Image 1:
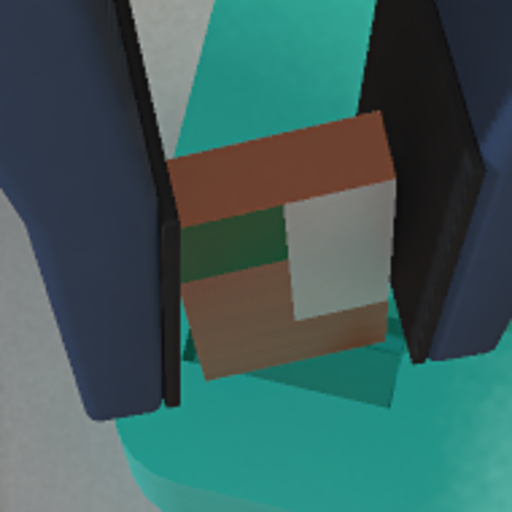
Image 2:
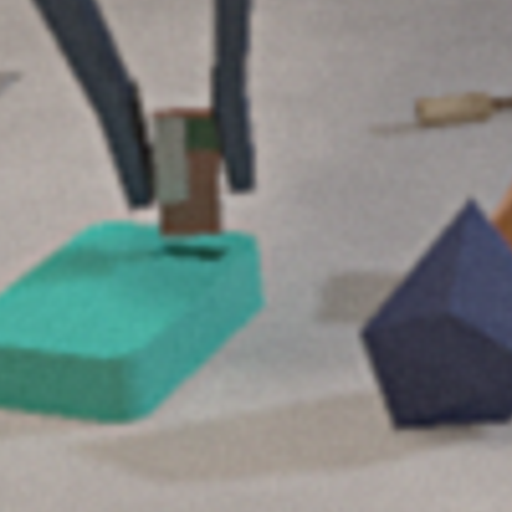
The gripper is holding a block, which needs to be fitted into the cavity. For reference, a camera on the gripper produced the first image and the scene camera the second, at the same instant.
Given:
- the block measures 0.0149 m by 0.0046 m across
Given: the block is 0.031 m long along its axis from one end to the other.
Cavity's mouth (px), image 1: (296, 340)
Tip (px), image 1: (289, 335)
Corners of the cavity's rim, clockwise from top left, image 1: (203, 273), (410, 321), (389, 408), (181, 360)
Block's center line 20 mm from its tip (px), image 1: (278, 237)
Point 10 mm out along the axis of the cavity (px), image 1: (299, 301)
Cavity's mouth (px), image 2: (190, 251)
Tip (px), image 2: (192, 233)
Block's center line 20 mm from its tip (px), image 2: (187, 154)
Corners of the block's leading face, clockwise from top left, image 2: (160, 230), (223, 227), (223, 235), (160, 238)
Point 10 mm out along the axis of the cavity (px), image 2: (185, 212)
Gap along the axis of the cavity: 4.5 mm
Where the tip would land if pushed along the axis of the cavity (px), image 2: (194, 250)
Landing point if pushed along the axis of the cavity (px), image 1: (288, 351)

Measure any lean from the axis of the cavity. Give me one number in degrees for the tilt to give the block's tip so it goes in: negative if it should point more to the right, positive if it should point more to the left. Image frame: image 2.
-2.8°

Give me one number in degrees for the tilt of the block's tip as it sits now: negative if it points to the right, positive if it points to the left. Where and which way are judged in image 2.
+2.8°

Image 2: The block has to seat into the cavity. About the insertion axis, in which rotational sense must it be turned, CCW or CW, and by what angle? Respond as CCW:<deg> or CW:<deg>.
CW:25.6

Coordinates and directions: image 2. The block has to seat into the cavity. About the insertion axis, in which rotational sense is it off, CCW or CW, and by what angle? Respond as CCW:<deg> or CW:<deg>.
CCW:25.6

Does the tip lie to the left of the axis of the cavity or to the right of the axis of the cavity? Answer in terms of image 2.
Right

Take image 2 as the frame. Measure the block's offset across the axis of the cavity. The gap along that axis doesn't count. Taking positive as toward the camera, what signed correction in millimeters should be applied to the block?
+0.7 mm

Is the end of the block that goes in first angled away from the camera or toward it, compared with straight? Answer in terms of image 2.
away

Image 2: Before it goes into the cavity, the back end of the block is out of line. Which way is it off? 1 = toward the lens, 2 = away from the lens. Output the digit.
1
